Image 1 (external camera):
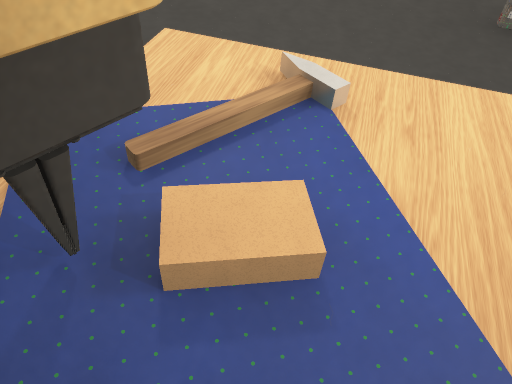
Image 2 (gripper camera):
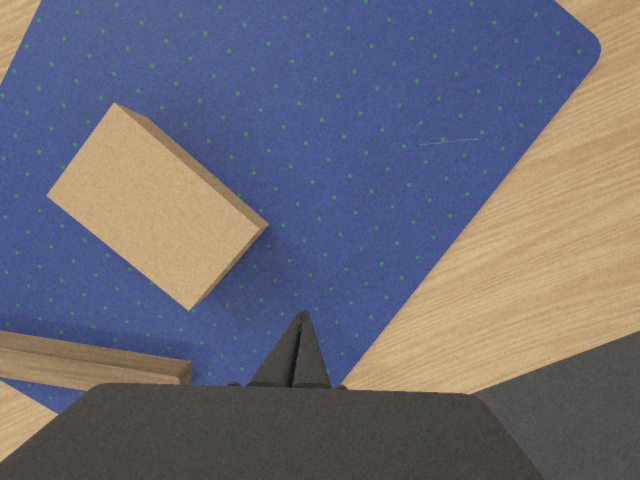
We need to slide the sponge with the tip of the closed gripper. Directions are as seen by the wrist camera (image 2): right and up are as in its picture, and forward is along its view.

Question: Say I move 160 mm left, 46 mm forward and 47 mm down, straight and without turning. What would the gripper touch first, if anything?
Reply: The table

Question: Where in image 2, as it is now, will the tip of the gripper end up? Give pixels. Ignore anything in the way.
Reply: (99, 364)
